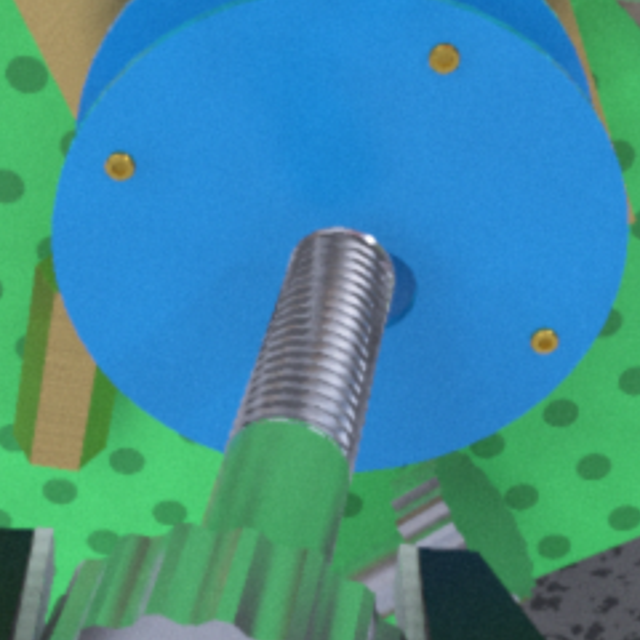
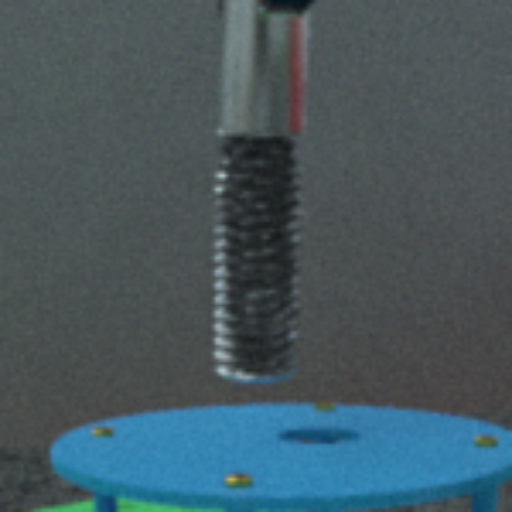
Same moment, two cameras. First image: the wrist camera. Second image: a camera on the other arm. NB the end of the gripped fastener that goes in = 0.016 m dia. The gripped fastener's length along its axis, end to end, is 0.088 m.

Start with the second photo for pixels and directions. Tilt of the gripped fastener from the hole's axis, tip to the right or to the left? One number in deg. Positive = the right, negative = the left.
-1.5

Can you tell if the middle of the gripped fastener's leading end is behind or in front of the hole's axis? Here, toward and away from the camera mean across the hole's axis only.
in front

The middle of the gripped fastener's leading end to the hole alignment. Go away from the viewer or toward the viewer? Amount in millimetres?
away, 7.3 mm

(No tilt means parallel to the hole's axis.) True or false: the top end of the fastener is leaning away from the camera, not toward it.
False

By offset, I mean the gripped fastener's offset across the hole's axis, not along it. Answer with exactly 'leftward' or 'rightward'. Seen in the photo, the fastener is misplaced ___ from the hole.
leftward

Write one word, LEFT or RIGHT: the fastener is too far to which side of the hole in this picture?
LEFT

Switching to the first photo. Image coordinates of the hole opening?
(366, 291)

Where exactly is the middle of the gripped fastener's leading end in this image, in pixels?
(343, 270)

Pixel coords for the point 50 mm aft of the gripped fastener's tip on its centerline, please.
(278, 497)

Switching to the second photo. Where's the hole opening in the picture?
(319, 435)

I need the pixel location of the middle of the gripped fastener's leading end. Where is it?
(255, 370)

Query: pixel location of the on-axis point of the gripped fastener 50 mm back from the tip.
(262, 100)

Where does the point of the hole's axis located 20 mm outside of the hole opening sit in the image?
(319, 333)

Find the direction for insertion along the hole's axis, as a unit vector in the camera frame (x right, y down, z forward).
[0.00, 1.00, 0.07]

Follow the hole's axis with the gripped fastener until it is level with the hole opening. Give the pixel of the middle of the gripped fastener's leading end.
(256, 442)

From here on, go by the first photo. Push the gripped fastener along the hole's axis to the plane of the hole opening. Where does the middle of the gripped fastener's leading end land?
(340, 220)
